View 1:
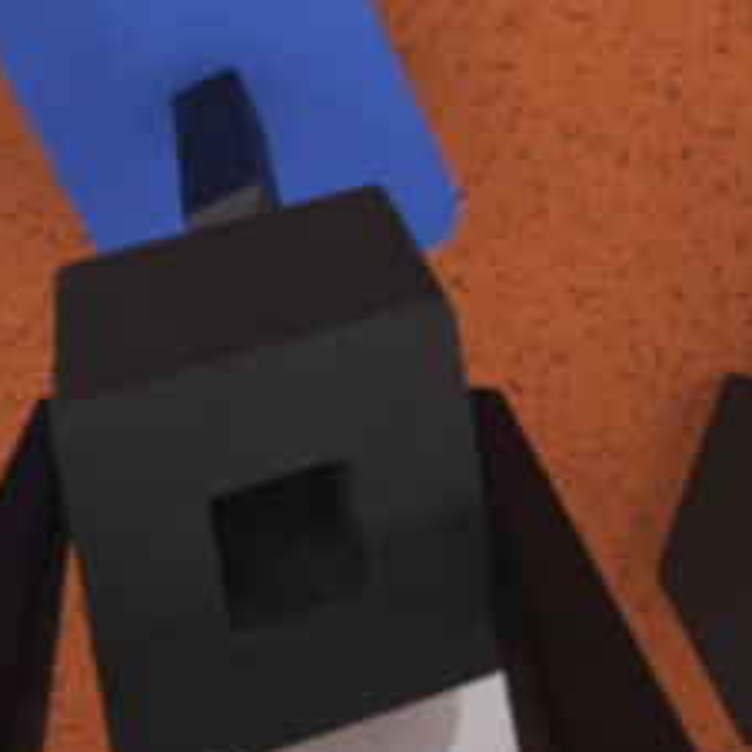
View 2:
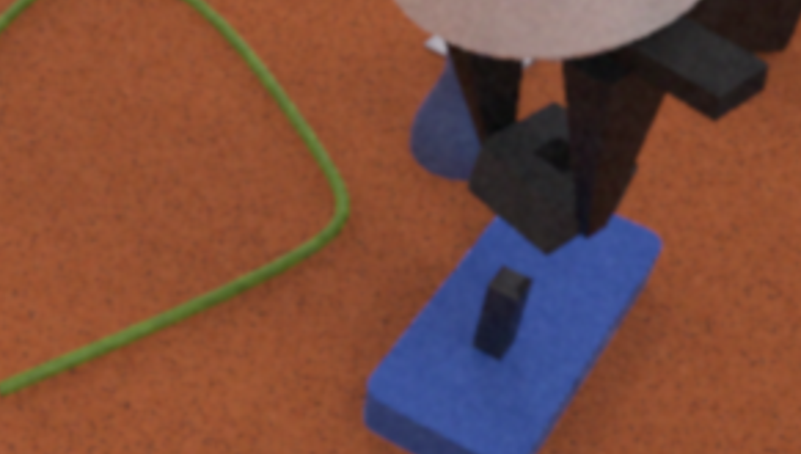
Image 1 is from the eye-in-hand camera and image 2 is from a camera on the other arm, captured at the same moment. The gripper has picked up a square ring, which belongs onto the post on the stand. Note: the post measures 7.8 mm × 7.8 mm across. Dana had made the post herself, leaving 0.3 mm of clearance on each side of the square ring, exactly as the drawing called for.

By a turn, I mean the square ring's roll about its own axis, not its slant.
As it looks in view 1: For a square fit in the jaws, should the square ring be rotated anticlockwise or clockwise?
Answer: Clockwise
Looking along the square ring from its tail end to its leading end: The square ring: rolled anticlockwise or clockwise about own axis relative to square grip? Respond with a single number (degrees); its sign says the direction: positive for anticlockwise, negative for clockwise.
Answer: 8
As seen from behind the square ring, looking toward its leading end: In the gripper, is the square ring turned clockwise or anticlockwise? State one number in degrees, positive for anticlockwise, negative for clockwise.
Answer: 8
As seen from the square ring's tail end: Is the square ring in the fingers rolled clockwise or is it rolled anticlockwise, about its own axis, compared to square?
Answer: Anticlockwise
